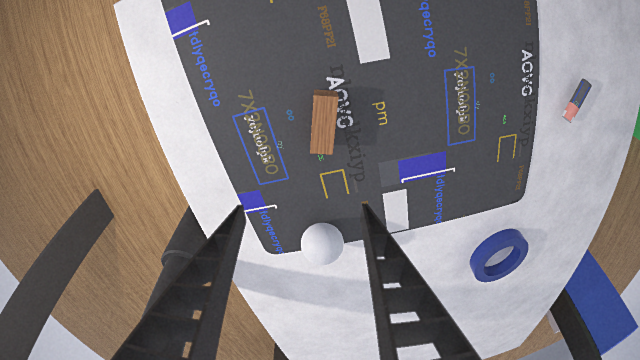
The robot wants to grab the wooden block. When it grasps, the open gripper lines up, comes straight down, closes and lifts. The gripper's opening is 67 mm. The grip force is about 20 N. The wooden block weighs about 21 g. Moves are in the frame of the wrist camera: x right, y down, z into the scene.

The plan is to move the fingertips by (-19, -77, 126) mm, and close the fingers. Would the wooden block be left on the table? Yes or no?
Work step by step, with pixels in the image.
Open fingertips: (260, 124) and (324, 122)
Their height above the table: 14 mm
Way in: a finger hits the wooden block at (324, 119).
Answer: Yes

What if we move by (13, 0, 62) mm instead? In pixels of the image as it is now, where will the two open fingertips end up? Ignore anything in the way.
(280, 204) and (365, 203)

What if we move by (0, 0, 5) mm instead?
(247, 212) and (359, 211)

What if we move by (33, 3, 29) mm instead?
(303, 212) and (401, 210)

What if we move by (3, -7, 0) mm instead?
(249, 200) and (365, 199)

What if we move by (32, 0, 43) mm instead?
(303, 206) and (395, 205)

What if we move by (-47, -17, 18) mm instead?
(186, 183) and (282, 182)

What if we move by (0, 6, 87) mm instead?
(270, 208) and (346, 207)

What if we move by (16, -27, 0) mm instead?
(271, 166) and (388, 165)
